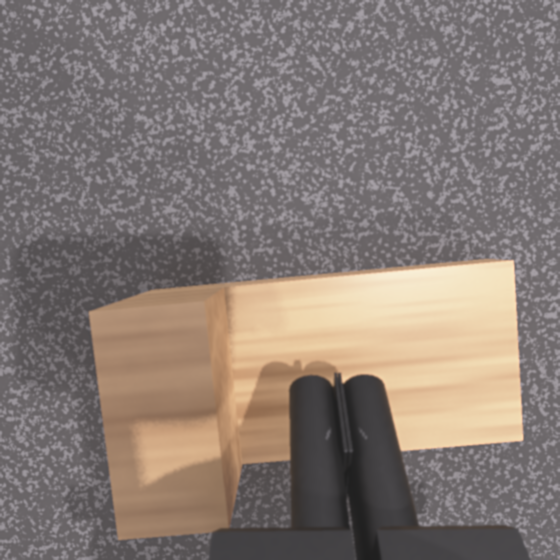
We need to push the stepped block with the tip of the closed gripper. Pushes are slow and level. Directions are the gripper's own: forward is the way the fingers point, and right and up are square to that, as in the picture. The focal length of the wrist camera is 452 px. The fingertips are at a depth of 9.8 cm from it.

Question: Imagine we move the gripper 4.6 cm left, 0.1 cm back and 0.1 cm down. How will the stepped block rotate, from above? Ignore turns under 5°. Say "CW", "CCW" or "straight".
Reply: straight

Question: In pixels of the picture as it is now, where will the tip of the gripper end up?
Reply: [126, 410]

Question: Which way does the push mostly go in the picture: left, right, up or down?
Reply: left

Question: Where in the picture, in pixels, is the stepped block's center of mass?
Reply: [284, 372]

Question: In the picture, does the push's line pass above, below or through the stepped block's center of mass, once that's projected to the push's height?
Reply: Through it

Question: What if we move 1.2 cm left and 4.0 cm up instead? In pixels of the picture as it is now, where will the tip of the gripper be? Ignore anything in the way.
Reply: [275, 244]

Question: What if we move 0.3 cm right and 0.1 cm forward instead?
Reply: [349, 398]

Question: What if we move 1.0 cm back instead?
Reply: [340, 441]

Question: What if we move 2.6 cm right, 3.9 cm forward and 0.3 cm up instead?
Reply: [414, 284]
